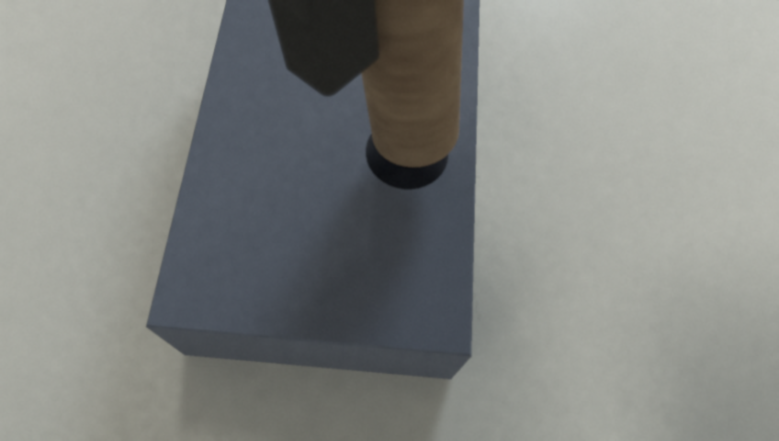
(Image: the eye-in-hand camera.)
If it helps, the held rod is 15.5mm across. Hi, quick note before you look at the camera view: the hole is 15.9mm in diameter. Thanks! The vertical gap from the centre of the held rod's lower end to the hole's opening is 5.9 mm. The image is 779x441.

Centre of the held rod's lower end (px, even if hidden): [415, 137]
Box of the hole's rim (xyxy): [365, 117, 448, 189]
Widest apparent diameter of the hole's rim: 83 px
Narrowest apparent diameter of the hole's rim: 72 px
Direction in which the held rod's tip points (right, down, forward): [0.09, 0.48, 0.87]
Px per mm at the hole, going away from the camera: 4.6
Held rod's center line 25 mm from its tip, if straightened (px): [430, 45]
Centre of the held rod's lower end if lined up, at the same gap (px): [409, 136]
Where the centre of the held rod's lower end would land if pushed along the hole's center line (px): [413, 153]
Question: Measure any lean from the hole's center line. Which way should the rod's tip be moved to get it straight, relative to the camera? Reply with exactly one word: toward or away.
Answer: away
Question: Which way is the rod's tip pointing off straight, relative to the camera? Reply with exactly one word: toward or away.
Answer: toward
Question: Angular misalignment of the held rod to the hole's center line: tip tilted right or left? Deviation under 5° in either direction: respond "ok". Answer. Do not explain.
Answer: Right
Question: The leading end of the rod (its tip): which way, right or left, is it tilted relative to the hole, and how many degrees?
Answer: Right, 8°
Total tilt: 9°
